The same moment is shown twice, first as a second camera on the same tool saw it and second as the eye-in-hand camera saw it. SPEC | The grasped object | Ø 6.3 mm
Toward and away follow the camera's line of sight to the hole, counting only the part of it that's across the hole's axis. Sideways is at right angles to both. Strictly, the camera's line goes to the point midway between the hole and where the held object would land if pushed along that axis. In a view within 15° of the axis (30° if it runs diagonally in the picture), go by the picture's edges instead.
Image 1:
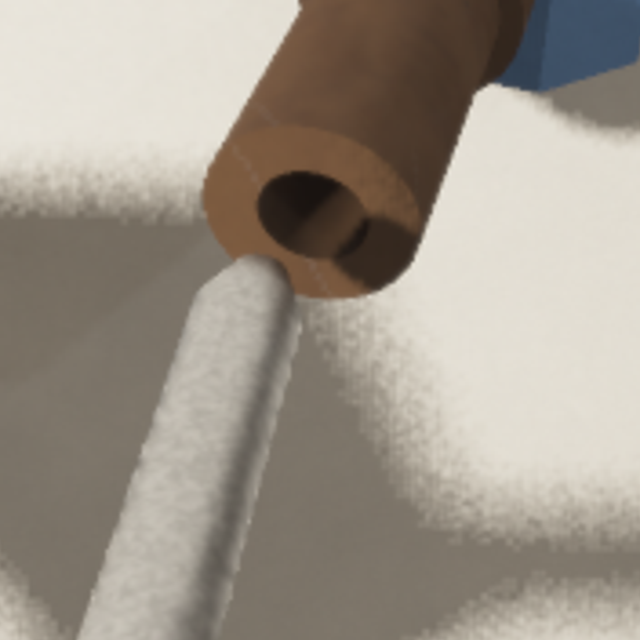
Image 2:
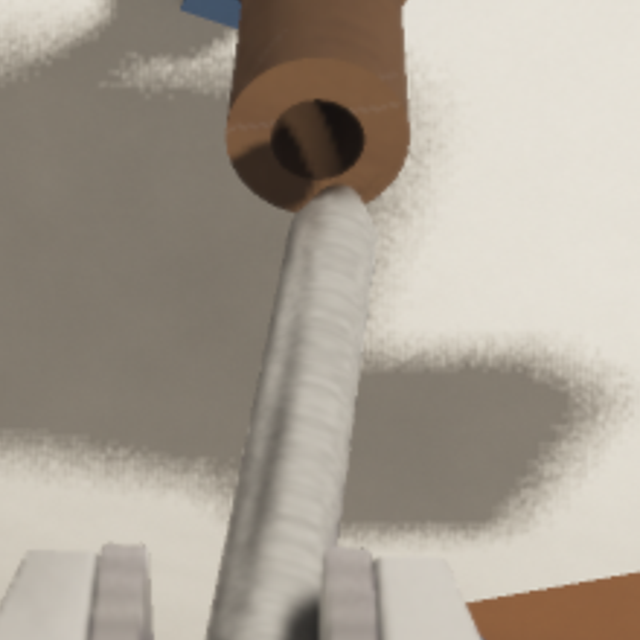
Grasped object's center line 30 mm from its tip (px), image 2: (281, 539)
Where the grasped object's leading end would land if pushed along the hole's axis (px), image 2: (339, 136)
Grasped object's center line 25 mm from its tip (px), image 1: (160, 601)
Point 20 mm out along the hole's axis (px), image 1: (219, 415)
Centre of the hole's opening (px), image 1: (313, 216)
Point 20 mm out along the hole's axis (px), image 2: (312, 311)
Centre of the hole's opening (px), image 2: (317, 140)

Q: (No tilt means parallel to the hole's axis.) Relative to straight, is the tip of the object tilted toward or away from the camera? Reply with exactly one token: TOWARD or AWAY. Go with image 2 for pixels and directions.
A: TOWARD

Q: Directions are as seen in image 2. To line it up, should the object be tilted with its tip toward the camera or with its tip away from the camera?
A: Tilt it 3.1° with its tip away from the camera.

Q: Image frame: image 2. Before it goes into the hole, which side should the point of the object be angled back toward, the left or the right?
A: It should be angled back toward the left.

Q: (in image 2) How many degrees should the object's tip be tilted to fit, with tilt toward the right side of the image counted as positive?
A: -5.8°
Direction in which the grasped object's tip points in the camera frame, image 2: [0.15, -0.74, 0.66]
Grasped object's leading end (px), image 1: (261, 272)
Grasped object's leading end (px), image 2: (338, 202)
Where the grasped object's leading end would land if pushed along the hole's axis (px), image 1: (298, 196)

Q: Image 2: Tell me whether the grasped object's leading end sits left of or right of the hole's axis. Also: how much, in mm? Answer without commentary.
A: Right, 1.7 mm

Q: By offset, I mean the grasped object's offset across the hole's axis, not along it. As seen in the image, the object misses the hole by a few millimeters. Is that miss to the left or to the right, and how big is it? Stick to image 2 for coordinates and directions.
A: To the right, 1.7 mm
